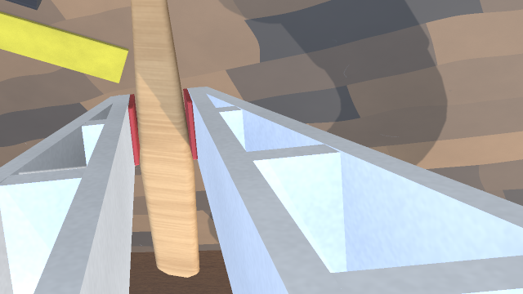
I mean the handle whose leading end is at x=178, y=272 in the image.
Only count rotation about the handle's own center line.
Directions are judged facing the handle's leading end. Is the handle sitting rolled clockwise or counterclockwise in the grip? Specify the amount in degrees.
counterclockwise, 14.6°

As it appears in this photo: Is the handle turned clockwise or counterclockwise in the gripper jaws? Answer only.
clockwise

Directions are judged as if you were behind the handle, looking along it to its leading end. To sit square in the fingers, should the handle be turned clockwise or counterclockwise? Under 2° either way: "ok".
counterclockwise
